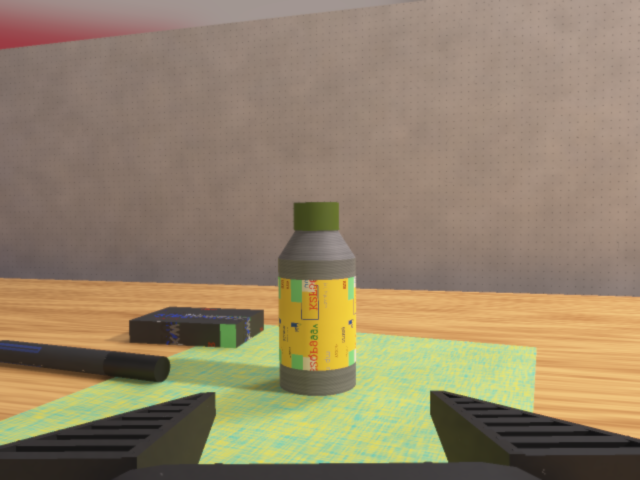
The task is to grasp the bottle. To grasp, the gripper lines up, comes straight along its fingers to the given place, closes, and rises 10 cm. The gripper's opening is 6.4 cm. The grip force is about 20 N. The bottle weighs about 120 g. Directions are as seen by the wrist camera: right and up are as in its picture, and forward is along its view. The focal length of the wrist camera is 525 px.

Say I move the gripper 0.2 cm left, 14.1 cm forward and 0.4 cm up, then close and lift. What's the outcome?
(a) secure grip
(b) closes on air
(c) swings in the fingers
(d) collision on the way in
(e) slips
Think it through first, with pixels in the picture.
Open fingertips: (260, 319) and (373, 318)
Their height above the table: 4.6 cm
Way in: clear.
Between the pads: nothing. They close 0.4 cm short of it.
Answer: b

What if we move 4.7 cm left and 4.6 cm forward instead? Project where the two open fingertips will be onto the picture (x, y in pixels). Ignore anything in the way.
(119, 366) and (284, 365)

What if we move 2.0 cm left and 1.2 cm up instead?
(148, 364) and (362, 363)

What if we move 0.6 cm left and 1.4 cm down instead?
(195, 450) and (409, 448)
